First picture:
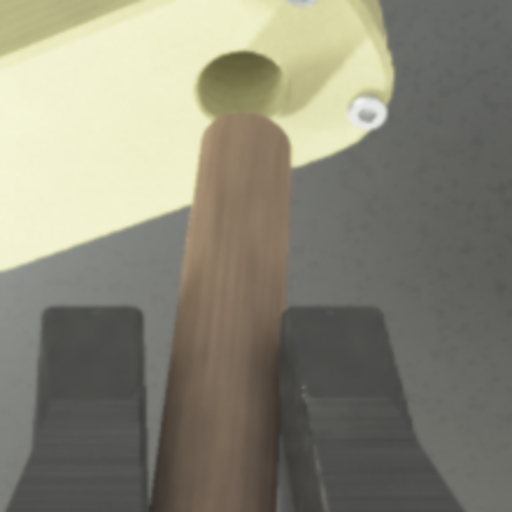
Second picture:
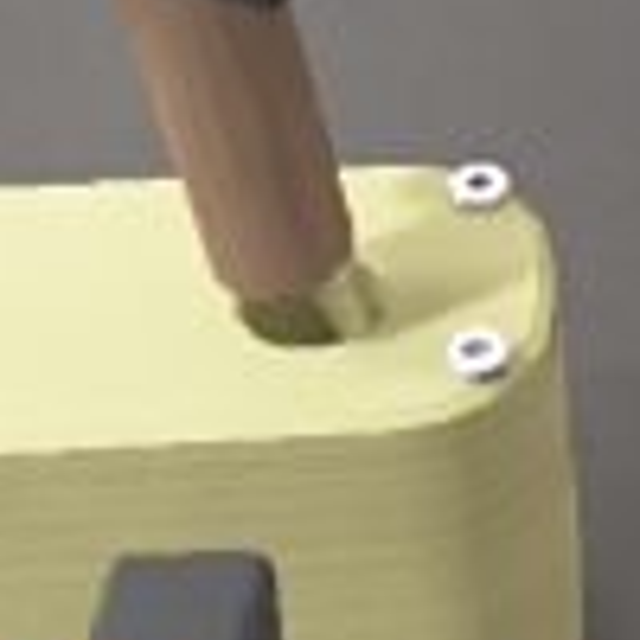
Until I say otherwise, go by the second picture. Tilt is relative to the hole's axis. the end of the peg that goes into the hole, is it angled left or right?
right

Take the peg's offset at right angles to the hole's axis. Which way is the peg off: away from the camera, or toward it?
toward

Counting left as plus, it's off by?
1 mm

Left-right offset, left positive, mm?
1 mm

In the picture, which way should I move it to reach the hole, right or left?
right
